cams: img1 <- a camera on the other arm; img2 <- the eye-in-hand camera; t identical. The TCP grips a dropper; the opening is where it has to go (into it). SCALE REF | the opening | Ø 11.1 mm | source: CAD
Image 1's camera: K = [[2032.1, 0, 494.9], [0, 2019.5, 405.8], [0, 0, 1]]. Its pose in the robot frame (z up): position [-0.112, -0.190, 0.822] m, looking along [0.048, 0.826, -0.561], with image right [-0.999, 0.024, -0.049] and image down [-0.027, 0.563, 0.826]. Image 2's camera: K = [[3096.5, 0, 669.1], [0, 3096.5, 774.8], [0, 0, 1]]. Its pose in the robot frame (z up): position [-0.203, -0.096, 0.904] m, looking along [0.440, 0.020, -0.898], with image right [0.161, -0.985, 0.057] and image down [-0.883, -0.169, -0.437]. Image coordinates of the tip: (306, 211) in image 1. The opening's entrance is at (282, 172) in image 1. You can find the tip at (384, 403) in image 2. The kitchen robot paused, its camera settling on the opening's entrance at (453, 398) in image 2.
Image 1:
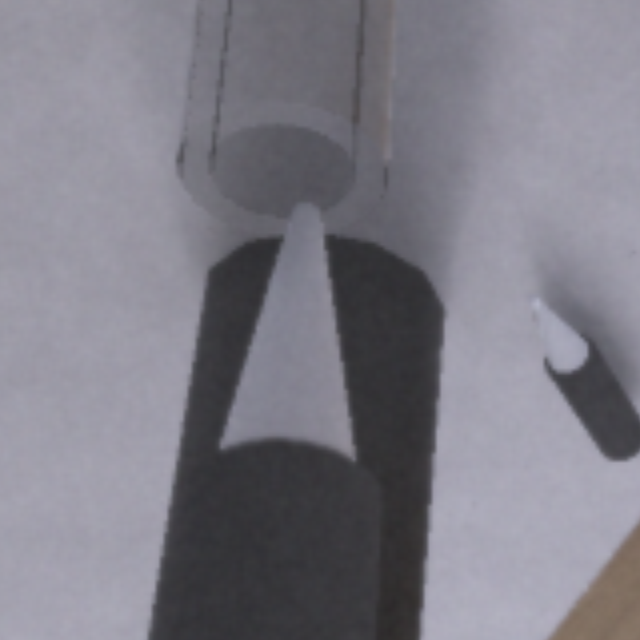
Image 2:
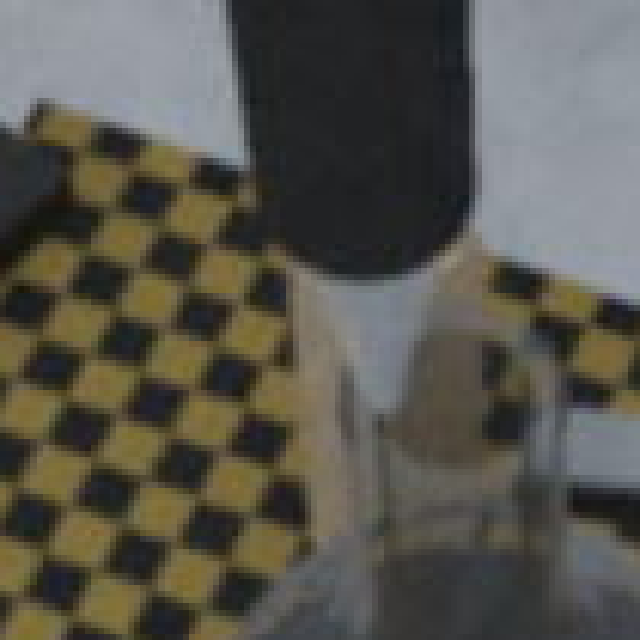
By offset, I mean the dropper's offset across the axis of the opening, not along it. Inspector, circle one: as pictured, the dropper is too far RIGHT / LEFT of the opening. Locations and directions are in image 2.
Left
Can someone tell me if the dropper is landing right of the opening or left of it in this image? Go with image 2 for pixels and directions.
It's landing left of it.
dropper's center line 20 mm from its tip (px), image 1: (289, 425)
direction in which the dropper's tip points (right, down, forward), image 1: [0.01, -0.83, 0.55]
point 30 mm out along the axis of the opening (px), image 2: (440, 143)
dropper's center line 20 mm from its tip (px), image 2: (370, 240)
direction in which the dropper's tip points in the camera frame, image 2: [-0.04, 0.40, 0.91]
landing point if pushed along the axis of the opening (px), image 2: (384, 404)
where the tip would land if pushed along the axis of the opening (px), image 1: (306, 210)
